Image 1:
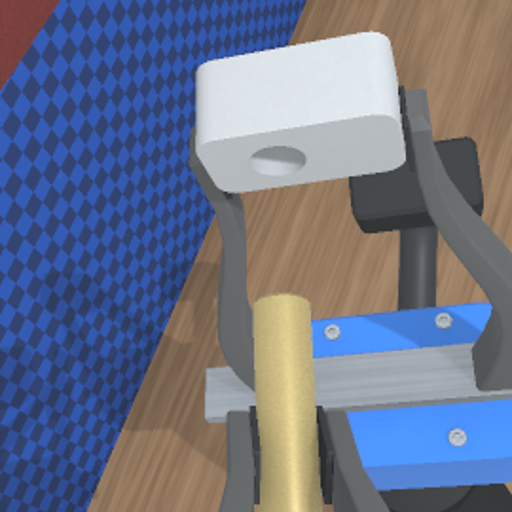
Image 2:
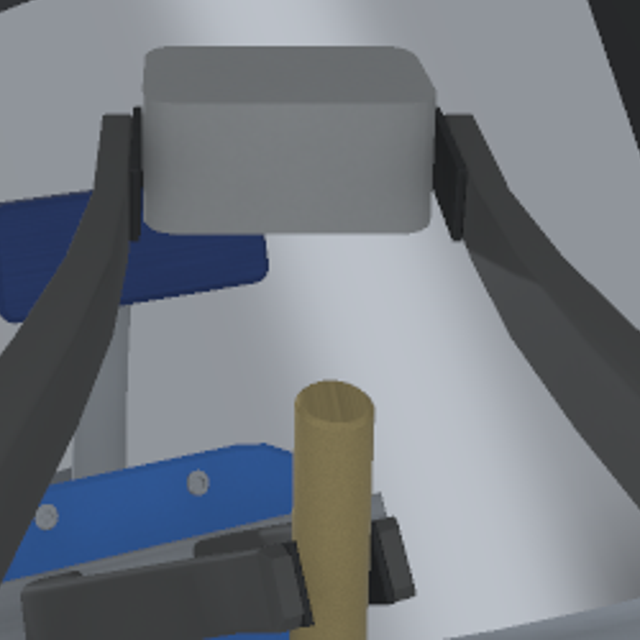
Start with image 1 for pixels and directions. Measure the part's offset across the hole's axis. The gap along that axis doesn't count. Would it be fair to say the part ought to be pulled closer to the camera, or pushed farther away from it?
pulled
